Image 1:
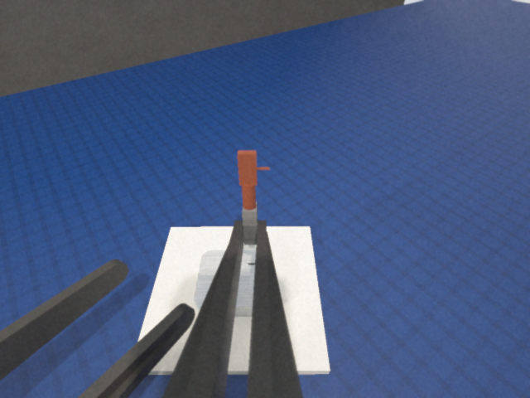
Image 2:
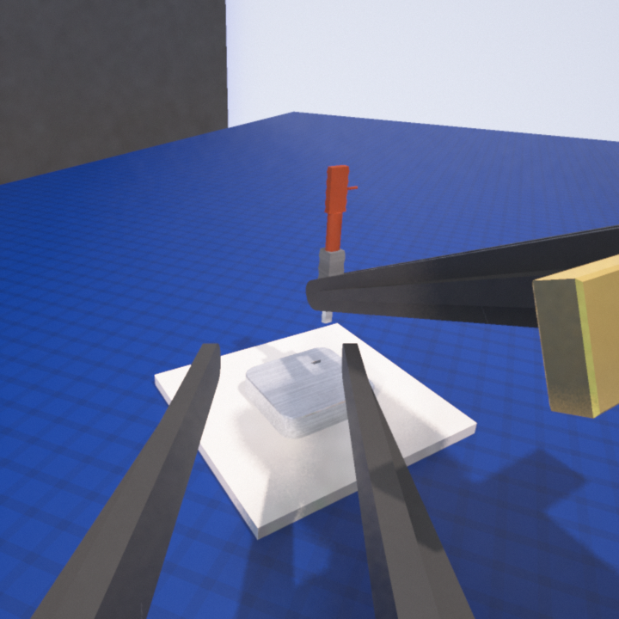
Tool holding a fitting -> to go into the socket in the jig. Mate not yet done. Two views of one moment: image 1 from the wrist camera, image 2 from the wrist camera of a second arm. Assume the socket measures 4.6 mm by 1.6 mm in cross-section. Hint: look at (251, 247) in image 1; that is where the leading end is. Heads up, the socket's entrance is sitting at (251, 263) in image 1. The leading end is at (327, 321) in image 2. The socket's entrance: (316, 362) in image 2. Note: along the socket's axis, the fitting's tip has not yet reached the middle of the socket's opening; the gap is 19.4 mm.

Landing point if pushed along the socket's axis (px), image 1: (252, 270)
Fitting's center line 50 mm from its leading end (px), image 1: (247, 166)
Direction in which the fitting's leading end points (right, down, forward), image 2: [-0.04, 0.89, 0.45]
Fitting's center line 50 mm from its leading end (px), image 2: (337, 186)
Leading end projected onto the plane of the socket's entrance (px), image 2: (324, 366)
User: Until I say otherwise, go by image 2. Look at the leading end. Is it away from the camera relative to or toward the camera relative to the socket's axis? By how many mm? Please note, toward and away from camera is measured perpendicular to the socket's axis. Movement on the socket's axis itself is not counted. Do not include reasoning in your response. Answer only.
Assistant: Toward, 2.7 mm
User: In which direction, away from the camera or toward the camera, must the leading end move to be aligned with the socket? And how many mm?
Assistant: Away, 2.7 mm
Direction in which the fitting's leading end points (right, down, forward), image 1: [0.00, 0.73, 0.69]
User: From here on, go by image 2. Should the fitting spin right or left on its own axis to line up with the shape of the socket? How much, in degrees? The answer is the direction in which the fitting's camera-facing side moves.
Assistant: Unclear from this view: somewhere between 5° left and 29° right. I'd look again from closer, or from another side.
